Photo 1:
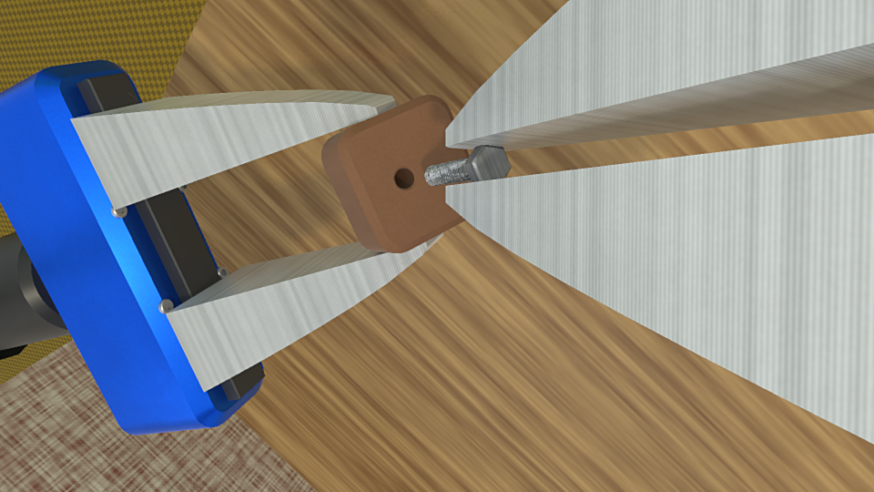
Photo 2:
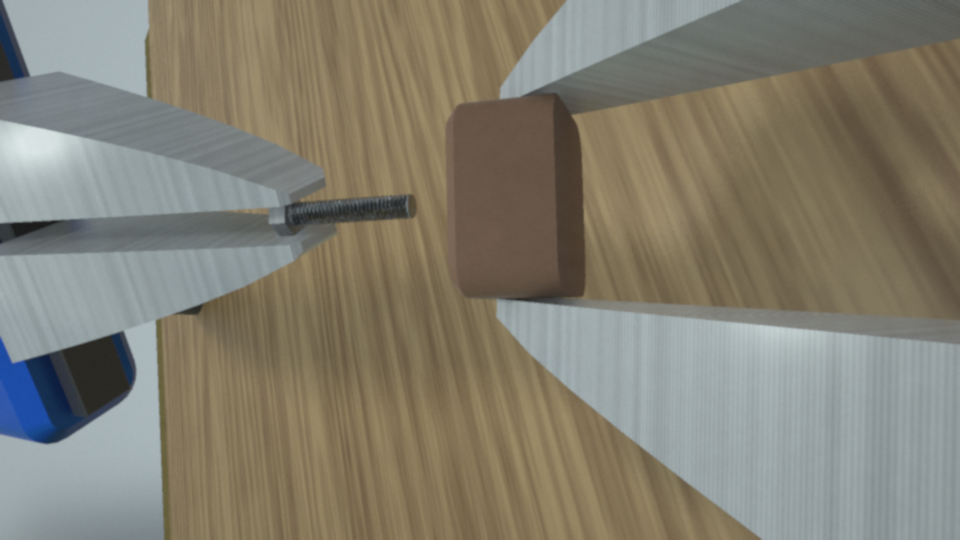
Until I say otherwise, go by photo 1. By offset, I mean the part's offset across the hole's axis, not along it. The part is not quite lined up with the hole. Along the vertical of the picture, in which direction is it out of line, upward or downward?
Downward
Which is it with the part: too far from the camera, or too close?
Too far from the camera, 2.8 mm.
